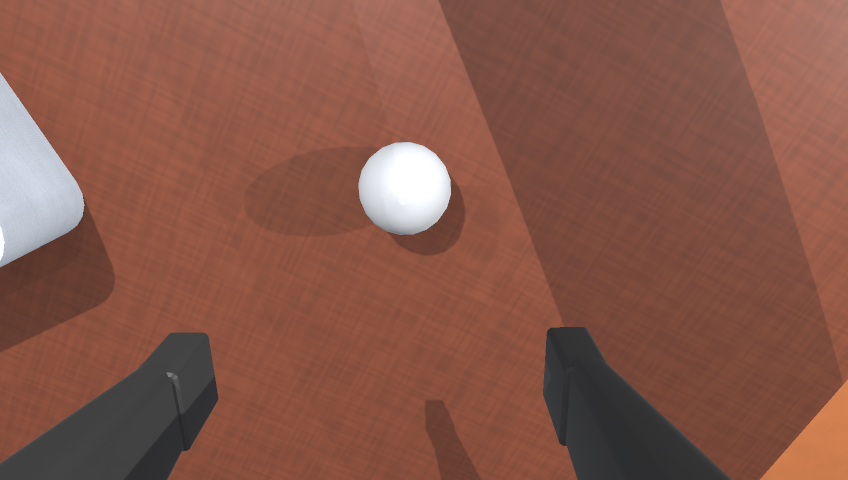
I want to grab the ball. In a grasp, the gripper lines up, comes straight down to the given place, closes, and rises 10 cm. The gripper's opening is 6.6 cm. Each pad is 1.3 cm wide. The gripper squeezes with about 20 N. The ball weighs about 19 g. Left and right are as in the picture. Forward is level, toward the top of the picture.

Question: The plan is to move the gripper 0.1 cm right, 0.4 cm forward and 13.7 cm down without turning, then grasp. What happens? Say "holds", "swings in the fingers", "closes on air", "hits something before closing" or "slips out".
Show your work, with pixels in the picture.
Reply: Open fingertips: (329, 186) and (482, 184)
Their height above the table: 1.8 cm
Way in: clear.
The fingers overlap it by 2.1 cm from their tips.
Width at the pads: 3.8 cm
Once gripped, the pads press on it head-on.
Weight: about 19 g
Center of mass: (404, 188), 0.1 cm horizontally from the middle of where it's gripped
The pads can hold that.
Answer: holds

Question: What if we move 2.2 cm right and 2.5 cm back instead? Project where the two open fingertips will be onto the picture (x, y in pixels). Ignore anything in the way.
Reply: (330, 469) and (637, 465)

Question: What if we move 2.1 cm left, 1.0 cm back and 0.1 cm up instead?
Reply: (118, 411) and (441, 407)
